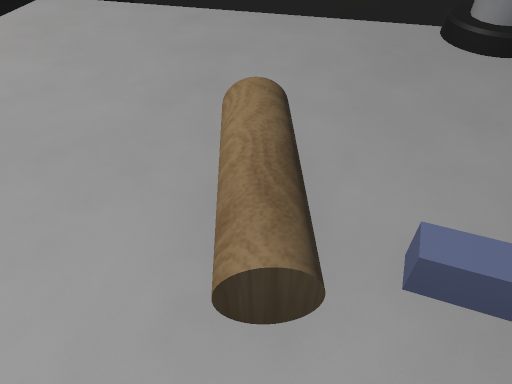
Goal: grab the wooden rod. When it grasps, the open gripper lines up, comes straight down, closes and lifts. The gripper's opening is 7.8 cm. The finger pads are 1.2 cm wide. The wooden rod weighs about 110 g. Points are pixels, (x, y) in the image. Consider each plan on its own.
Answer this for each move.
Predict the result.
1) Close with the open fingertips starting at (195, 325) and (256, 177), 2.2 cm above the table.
A finger hits the wooden rod on the way in.
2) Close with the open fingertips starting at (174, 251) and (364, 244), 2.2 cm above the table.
It's held firmly, and lifts cleanly.
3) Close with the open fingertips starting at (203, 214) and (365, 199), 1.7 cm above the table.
It's held firmly, and lifts cleanly.
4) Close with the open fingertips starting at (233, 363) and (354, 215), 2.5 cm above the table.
It slips out as the fingers close.
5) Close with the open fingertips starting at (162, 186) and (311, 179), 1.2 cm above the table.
It's held firmly, and lifts cleanly.
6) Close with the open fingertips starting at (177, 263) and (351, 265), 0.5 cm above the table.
It's held firmly, and lifts cleanly.
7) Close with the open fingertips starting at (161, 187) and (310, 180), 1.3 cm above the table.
It's held firmly, and lifts cleanly.
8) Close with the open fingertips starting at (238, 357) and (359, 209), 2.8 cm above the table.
It slips out as the fingers close.
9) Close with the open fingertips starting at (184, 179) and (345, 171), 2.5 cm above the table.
It's held firmly, and lifts cleanly.
